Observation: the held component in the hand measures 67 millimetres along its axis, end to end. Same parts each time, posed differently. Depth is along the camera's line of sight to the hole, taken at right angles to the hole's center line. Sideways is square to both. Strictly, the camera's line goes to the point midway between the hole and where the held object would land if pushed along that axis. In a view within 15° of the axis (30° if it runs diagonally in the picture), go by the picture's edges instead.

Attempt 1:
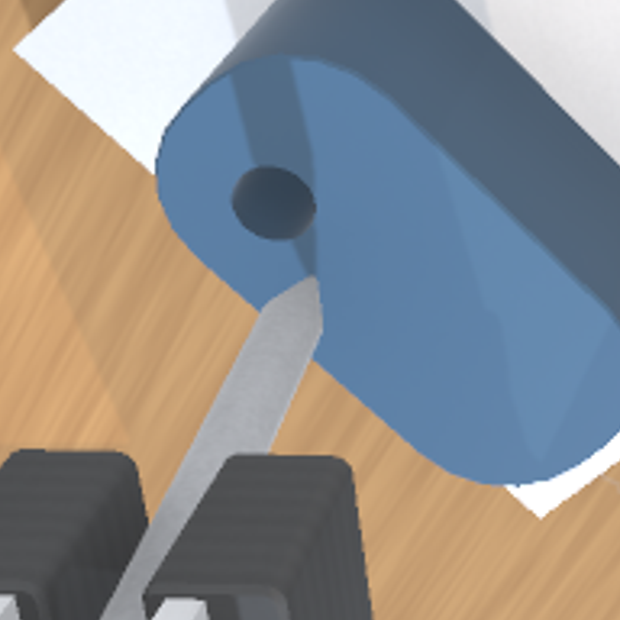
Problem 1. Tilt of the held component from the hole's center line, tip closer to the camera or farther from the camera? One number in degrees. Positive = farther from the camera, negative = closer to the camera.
1
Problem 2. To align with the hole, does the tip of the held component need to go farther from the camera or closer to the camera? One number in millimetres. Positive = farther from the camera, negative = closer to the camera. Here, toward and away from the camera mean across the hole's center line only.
-5.4
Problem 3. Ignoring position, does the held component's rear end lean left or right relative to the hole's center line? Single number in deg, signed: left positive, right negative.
-2

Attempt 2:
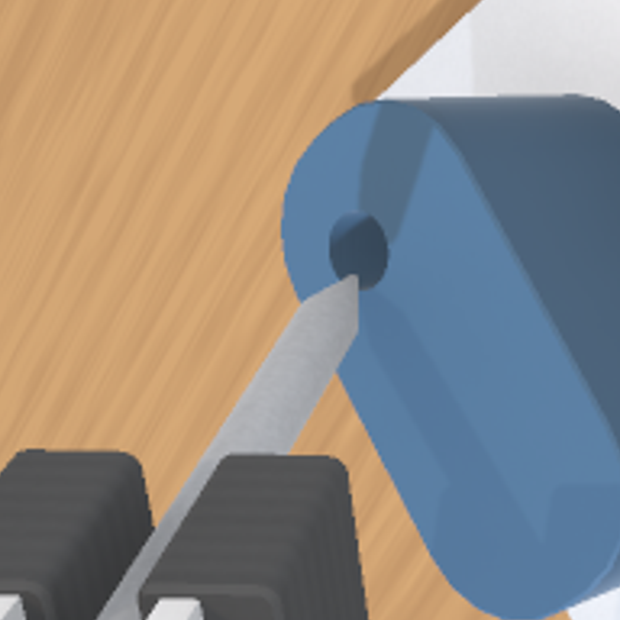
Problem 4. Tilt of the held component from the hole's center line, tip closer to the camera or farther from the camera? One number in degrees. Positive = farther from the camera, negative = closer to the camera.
24
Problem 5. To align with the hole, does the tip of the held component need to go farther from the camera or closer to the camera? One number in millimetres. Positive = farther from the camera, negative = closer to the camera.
-0.7
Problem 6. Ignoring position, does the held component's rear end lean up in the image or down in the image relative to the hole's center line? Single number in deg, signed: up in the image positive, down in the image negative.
-25

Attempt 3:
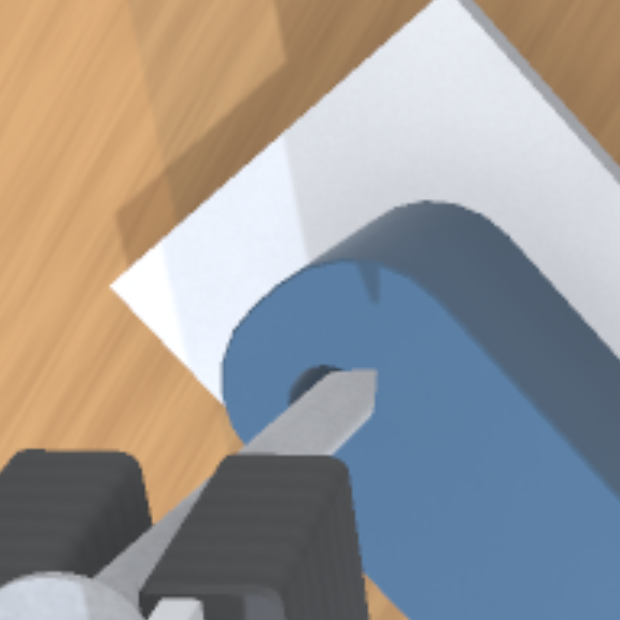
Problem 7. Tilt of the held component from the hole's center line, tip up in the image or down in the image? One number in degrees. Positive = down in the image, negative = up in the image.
0
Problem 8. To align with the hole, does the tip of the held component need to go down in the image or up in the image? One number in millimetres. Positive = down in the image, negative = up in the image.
4.6
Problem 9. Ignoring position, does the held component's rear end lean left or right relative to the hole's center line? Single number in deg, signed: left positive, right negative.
0

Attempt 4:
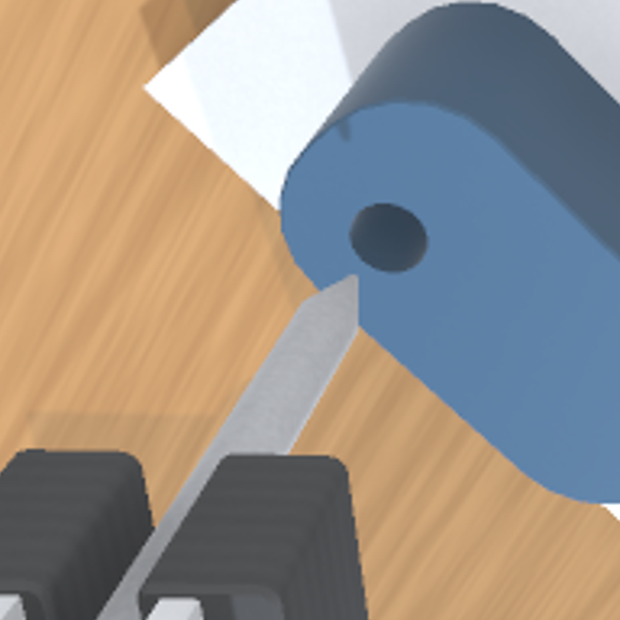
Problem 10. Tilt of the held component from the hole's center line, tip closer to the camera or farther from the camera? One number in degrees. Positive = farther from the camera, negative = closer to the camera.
0
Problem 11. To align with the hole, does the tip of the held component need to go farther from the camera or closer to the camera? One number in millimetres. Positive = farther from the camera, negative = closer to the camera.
-1.2
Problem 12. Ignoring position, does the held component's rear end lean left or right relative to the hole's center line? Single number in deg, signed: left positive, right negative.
0

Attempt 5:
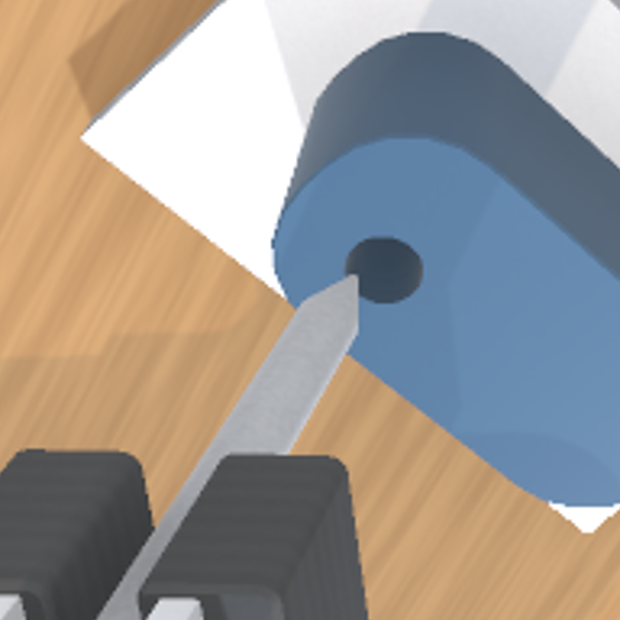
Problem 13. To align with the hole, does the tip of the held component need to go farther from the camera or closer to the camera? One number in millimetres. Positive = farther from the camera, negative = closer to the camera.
3.9
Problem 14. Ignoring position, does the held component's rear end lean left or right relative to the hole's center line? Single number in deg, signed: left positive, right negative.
10
